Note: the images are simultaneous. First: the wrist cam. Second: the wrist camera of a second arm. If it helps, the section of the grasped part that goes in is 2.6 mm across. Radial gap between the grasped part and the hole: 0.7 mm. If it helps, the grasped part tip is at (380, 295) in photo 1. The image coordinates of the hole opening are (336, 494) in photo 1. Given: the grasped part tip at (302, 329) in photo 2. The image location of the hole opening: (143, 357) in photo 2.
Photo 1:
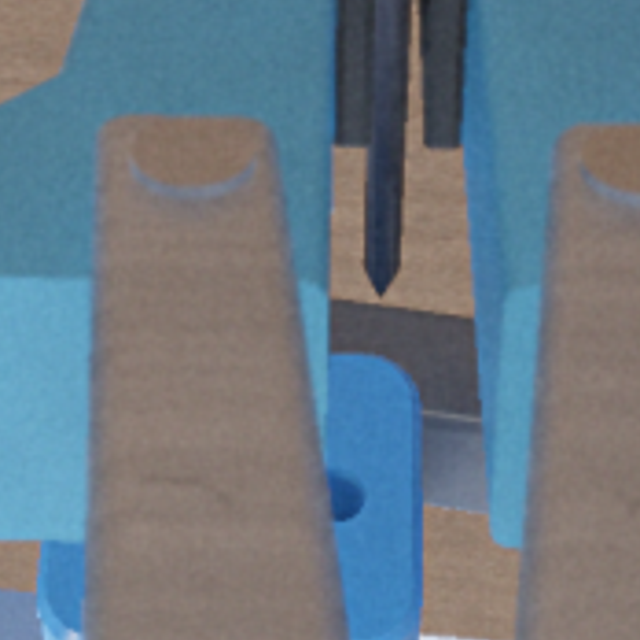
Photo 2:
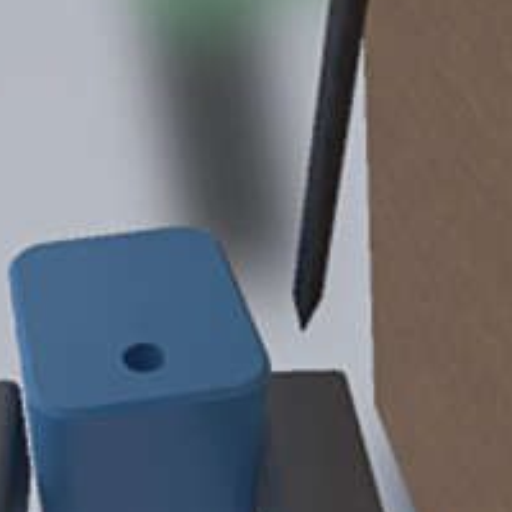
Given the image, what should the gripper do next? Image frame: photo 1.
Move the grasped part 2.6 mm left and 13.6 mm toward the camera. Then push it straight in.
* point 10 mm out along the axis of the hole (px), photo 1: (338, 423)
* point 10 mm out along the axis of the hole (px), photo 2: (142, 268)
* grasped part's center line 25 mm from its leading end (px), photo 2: (341, 54)
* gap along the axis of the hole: 3.3 mm
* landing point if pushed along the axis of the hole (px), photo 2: (298, 357)
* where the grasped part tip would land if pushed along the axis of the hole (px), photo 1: (379, 319)
